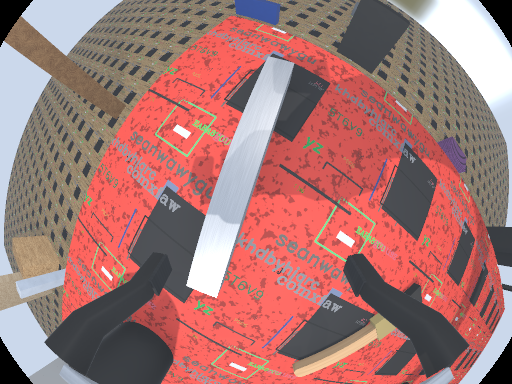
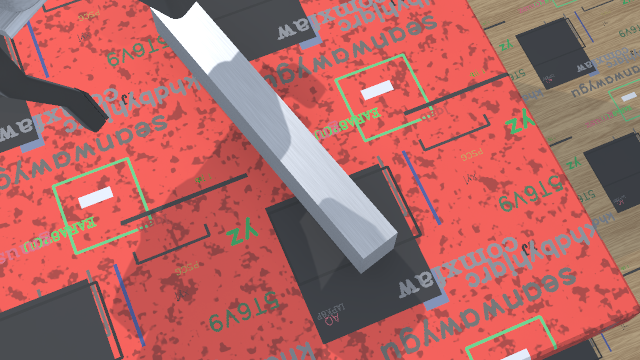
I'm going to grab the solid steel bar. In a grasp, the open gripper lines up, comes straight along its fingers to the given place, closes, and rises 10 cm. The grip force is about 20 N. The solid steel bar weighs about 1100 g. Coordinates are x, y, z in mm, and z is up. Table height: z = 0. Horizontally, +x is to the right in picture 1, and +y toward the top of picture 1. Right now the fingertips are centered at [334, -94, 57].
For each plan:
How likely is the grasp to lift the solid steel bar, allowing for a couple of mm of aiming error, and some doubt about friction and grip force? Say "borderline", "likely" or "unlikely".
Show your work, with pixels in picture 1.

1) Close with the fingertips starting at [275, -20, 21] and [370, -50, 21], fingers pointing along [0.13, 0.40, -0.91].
Open fingertips: [181, 153] and [306, 191]
Their height above the table: 21 mm
Way in: clear.
The fingers overlap it by 11 mm from their tips.
Width at the pads: 23 mm
Once gripped, the pads press on it head-on.
Weight: about 1100 g
Center of mass: [244, 164]
The pads can hold that.
Answer: likely
